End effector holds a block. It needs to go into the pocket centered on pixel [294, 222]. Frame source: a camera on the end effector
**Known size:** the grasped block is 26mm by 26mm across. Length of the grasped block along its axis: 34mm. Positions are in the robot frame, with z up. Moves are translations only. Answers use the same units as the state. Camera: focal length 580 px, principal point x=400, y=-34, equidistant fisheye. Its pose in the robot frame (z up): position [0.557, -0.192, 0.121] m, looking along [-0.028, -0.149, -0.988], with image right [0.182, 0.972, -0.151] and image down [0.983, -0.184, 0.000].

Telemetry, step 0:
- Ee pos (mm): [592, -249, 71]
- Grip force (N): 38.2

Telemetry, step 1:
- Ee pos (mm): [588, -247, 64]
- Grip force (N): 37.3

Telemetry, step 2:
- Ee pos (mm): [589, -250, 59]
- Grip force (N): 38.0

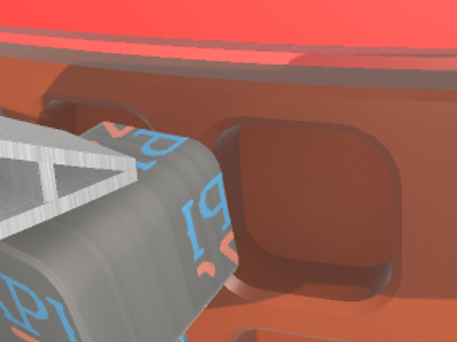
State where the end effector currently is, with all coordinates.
[589, -250, 59]
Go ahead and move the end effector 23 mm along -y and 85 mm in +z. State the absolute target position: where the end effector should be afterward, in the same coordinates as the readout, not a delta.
[589, -273, 144]
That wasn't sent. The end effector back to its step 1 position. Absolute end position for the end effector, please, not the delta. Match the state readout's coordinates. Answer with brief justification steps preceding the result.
Now at [589, -250, 59]
Move by [-1, 3, 5]
x: 589 - 1 = 588
y: -250 + 3 = -247
z: 59 + 5 = 64
Final answer: [588, -247, 64]
